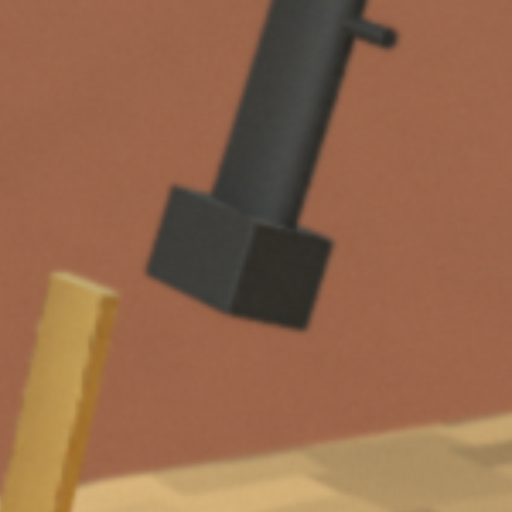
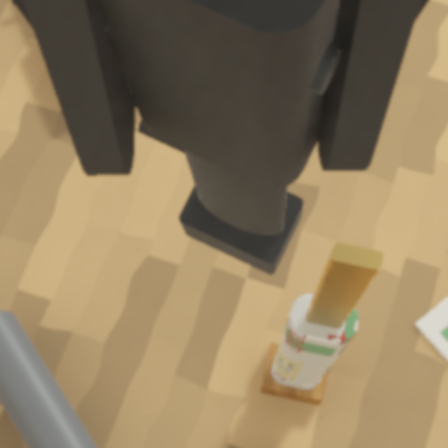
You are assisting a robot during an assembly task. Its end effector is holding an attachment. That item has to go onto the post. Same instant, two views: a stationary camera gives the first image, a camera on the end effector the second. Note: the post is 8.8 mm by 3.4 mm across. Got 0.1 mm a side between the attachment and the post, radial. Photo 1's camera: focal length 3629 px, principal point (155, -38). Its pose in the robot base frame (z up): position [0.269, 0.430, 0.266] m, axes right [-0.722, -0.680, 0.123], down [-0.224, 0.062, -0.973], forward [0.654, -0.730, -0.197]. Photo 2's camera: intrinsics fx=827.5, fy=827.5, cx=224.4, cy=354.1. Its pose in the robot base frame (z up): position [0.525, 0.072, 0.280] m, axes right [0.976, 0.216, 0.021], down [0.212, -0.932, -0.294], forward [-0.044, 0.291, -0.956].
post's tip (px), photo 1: (84, 283)
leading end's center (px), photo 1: (224, 303)
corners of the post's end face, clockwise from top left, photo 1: (47, 272), (67, 272), (122, 294), (102, 294)
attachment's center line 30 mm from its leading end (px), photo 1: (304, 44)
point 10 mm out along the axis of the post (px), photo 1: (103, 199)
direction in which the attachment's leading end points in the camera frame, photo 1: [-0.30, 0.95, 0.03]
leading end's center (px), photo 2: (242, 225)
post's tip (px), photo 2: (357, 255)
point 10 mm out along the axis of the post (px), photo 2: (366, 238)
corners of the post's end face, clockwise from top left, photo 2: (334, 241), (384, 251), (380, 270), (331, 259)
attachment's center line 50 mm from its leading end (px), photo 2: (229, 123)
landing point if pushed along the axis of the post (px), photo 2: (242, 231)
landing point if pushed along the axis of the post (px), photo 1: (216, 336)
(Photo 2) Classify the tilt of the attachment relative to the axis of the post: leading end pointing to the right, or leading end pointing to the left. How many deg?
right, 1°
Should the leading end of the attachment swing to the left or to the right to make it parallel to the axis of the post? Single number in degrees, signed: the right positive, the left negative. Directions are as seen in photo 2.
-1
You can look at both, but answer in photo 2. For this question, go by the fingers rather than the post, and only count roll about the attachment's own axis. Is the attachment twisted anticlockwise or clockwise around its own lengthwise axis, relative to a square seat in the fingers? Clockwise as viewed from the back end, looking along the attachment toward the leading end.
clockwise
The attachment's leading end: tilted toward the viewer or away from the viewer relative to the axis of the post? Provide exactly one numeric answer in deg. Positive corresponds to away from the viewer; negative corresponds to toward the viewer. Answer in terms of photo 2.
6
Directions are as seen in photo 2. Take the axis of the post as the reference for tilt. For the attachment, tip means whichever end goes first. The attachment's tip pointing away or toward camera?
away
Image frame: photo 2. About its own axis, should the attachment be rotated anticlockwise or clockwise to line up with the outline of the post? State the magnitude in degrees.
anticlockwise, 14°
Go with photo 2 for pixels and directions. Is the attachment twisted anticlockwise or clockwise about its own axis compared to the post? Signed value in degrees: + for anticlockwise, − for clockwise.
-14
